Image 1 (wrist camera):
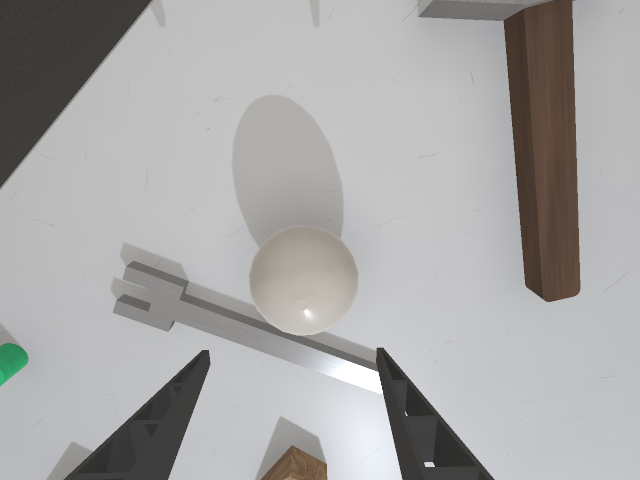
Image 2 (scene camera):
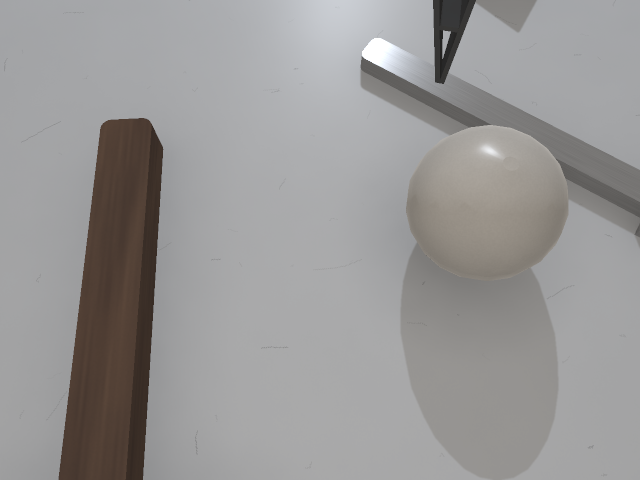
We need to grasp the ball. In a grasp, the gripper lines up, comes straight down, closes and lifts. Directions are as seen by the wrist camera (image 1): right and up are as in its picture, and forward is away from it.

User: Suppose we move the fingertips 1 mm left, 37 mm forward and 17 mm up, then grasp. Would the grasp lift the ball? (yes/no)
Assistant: no

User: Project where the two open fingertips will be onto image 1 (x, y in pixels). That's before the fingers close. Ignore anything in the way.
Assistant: (229, 302) and (363, 300)

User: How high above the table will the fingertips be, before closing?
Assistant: 61 mm
